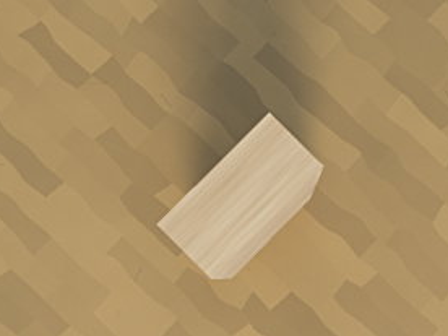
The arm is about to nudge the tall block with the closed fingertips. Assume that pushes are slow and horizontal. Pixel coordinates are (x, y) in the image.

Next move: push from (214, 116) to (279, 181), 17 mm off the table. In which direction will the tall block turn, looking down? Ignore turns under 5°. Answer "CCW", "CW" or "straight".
CW
